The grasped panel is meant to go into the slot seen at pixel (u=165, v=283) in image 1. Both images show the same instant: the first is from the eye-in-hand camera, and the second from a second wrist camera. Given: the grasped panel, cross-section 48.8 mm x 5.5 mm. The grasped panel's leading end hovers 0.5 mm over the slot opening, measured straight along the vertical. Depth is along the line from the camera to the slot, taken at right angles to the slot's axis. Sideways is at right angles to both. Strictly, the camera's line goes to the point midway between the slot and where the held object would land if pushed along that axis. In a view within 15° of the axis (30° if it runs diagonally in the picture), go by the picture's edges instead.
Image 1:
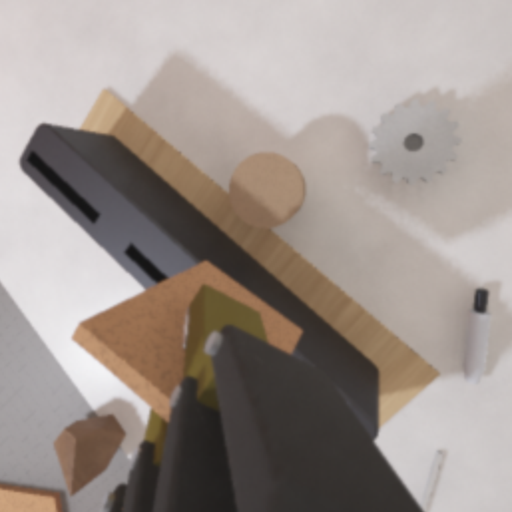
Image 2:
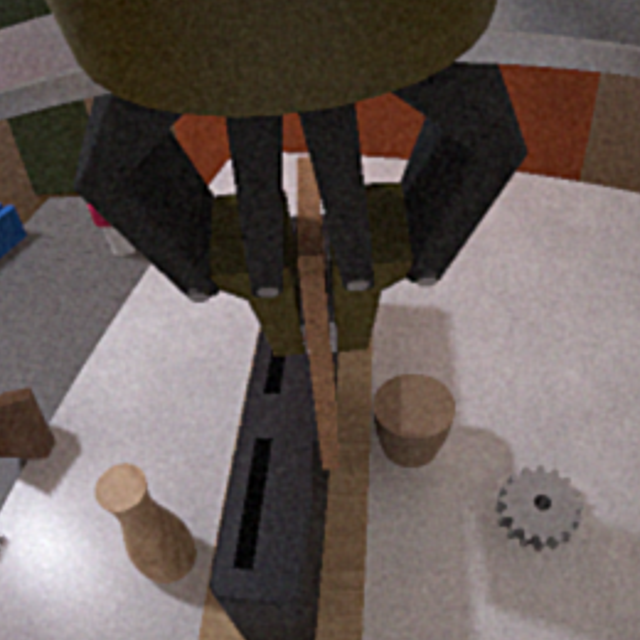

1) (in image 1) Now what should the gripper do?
Twist the grasped panel 6.2° clockwise, as seen from its tail end. Move the grasped panel 24.7 mm toward the top of the picture and 30.6 mm further from the camera. Then push it straight in.
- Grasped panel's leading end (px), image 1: x=249, y=299
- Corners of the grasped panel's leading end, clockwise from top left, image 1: x=206, y=260, x=302, y=330, x=295, y=340, x=200, y=270
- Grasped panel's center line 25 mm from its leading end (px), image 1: x=231, y=317
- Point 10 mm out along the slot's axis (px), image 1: x=155, y=288
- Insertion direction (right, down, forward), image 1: [0.36, -0.11, 0.93]
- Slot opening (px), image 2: x=279, y=346
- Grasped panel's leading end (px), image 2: x=328, y=410
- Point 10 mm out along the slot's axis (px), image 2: x=276, y=328
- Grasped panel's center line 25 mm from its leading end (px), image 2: x=323, y=363
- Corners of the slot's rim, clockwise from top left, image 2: x=279, y=305, x=294, y=305, x=279, y=393, x=263, y=393
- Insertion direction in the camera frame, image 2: [0.06, 0.64, 0.76]
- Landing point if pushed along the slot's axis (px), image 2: x=328, y=411
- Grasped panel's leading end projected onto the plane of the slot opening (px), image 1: x=250, y=299
